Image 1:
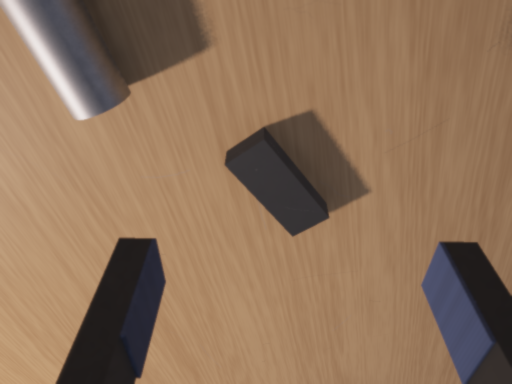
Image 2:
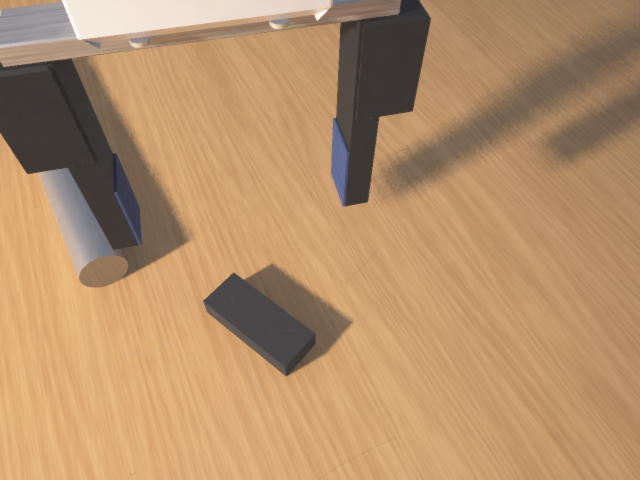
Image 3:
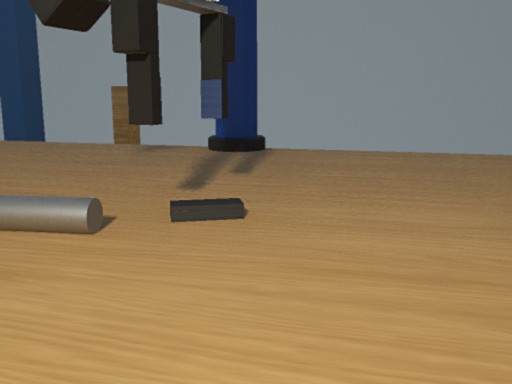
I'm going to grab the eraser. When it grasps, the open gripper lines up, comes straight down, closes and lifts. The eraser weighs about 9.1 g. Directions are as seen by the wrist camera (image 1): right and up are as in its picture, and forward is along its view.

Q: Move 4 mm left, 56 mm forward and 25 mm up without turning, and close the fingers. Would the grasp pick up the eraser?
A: Yes
